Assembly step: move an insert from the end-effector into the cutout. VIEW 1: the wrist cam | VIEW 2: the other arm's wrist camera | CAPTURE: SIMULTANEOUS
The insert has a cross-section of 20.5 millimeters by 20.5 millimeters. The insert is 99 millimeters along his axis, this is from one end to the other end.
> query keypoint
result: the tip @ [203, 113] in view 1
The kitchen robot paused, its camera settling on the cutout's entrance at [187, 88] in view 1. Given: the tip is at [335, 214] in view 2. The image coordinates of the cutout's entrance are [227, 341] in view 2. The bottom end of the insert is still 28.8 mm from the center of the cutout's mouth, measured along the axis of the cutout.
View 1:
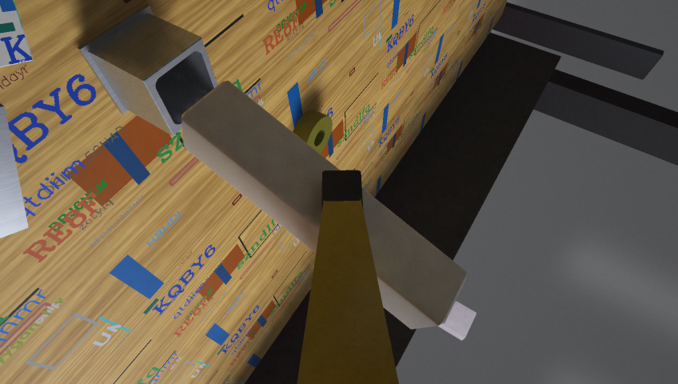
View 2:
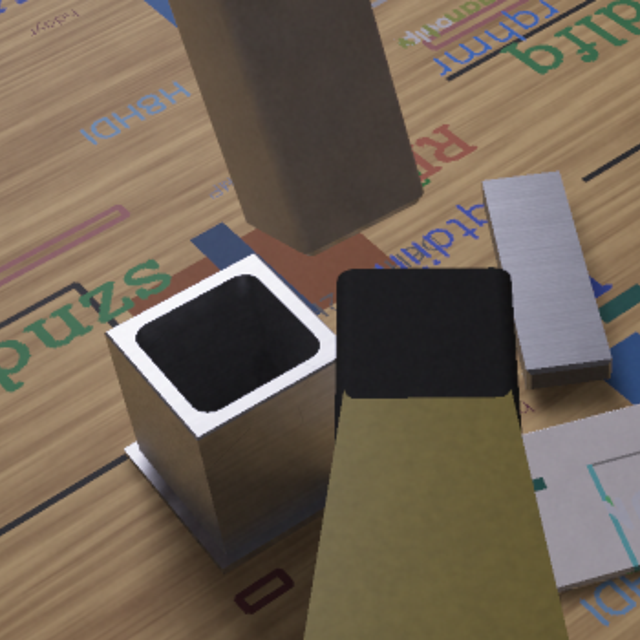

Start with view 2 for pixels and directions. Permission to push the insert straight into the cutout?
Not yet. Swing the insert's rear end 9° right and 19° towards the camera, pivoting on its tip. Move the insert 19.4 mm left and 6.4 mm away from the camera. Then guide it straight in.
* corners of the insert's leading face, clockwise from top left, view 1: [181, 114], [223, 80], [221, 112], [184, 143]
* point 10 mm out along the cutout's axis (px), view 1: [205, 98]
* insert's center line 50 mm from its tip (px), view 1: [323, 209]
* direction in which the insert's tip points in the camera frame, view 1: [-0.78, -0.63, -0.01]
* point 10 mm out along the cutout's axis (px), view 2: [217, 296]
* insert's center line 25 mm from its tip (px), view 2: [283, 48]
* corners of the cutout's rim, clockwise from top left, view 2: [127, 333], [249, 268], [328, 348], [203, 419]
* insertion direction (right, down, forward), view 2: [0.05, 0.62, 0.79]
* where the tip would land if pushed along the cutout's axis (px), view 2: [352, 350]
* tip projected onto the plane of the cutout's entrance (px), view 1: [143, 80]
